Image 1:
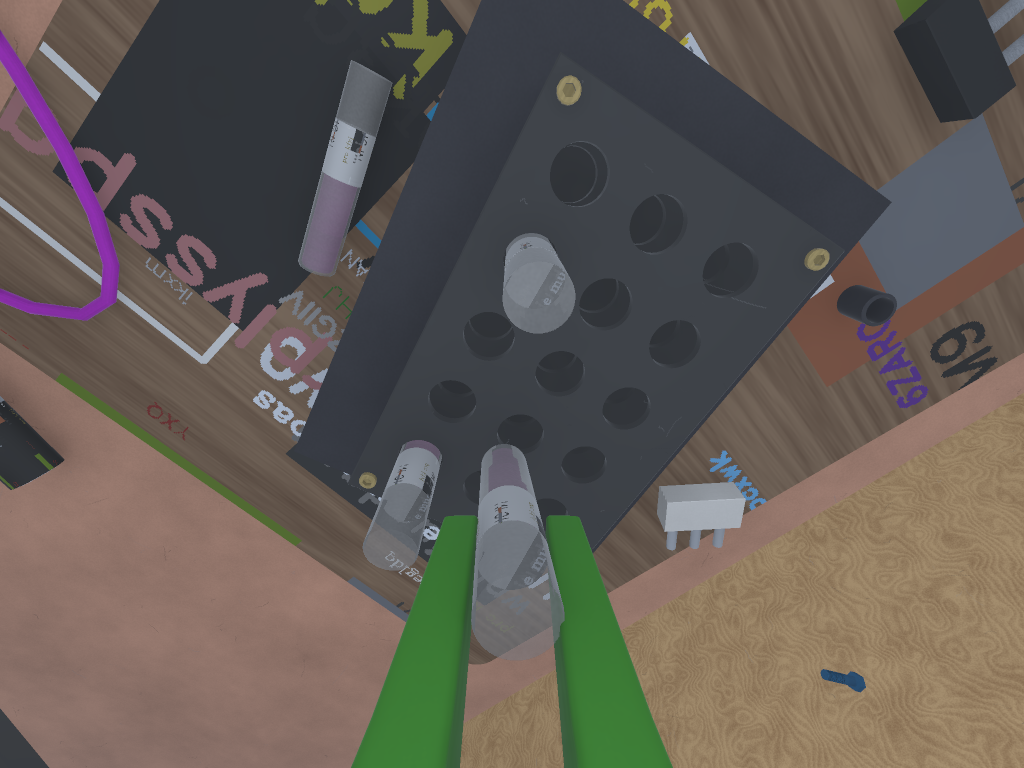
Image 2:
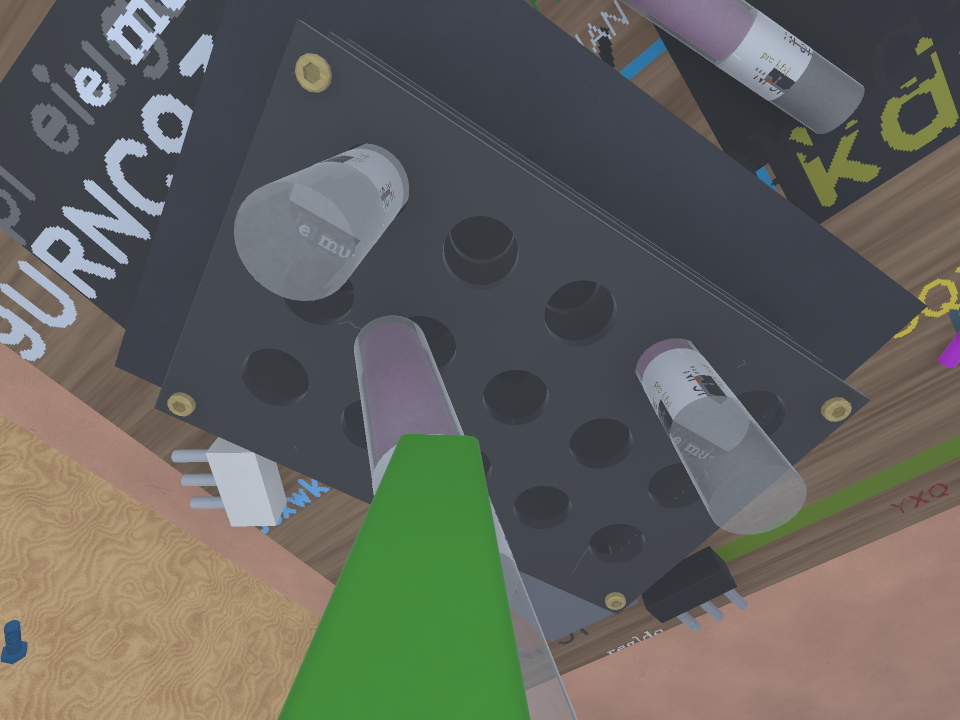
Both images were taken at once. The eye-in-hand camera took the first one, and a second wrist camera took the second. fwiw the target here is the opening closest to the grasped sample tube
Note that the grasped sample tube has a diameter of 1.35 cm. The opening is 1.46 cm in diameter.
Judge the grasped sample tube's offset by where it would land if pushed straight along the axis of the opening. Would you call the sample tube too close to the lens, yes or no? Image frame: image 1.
No

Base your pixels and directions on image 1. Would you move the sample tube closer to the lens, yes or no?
Yes

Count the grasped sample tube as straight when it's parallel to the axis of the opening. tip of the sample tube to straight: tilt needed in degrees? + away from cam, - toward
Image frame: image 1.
-17.3°

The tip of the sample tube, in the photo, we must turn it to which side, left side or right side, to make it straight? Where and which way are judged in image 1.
right

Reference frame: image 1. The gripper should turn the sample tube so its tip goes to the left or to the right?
So the tip goes to the right.

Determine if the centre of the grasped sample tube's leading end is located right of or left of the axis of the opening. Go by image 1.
left

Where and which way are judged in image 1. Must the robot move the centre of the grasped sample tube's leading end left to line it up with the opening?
no

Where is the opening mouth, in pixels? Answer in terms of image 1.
(520, 434)

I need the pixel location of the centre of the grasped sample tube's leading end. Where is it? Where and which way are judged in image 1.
(503, 464)

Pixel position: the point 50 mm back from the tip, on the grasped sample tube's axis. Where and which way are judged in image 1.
(511, 548)

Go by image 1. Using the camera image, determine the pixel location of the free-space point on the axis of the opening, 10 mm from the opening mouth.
(520, 452)

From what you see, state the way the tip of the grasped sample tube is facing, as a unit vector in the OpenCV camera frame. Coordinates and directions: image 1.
[-0.05, -0.14, 0.99]

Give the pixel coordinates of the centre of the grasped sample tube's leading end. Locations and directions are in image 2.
(390, 345)

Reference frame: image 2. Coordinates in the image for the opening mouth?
(421, 347)

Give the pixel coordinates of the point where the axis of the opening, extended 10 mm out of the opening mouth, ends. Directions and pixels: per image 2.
(415, 371)

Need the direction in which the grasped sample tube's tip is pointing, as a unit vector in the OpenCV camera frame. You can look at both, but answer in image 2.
[-0.27, -0.49, 0.83]

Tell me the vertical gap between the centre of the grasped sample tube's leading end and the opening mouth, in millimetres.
9 mm

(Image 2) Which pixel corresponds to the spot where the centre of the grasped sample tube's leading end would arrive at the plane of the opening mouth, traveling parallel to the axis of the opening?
(398, 324)

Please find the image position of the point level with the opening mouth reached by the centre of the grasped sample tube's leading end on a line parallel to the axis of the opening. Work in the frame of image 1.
(504, 447)
